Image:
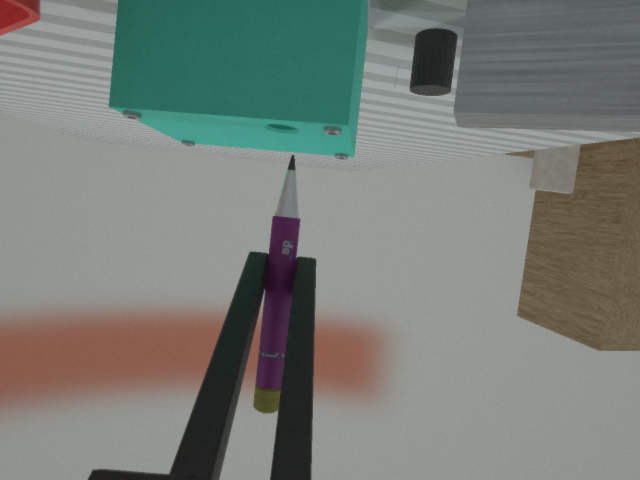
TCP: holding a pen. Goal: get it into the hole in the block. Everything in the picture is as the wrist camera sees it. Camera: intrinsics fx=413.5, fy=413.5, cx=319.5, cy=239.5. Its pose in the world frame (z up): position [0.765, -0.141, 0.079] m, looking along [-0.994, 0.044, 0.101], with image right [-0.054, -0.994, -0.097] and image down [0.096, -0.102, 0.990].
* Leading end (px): (293, 155)
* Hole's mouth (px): (281, 129)
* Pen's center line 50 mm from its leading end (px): (278, 293)
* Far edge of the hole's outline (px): (281, 132)
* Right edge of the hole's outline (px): (296, 131)
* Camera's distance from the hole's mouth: 15.5 cm
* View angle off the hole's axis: 77°
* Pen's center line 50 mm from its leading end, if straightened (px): (278, 293)
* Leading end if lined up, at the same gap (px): (279, 154)
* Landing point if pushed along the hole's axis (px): (295, 129)
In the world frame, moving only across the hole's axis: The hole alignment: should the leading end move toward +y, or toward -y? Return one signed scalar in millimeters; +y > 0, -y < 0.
5.2
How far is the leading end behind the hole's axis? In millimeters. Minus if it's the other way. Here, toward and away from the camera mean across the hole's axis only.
-2.4
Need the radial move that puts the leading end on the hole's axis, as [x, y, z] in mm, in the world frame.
[-1.7, 5.2, 0.1]
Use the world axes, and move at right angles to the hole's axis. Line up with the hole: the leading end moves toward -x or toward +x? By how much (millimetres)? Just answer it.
-x, 1.7 mm
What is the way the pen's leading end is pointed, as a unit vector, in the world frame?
[-0.07, -0.01, -1.00]
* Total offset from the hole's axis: 5.5 mm
